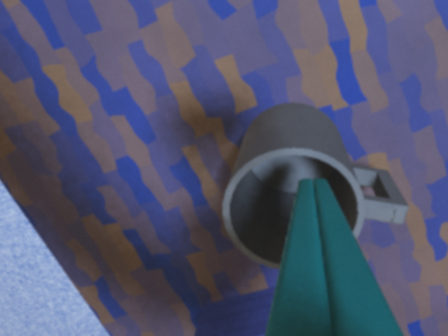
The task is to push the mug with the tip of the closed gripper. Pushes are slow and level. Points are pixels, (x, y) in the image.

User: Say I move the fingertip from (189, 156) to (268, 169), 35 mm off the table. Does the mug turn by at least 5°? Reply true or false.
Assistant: false
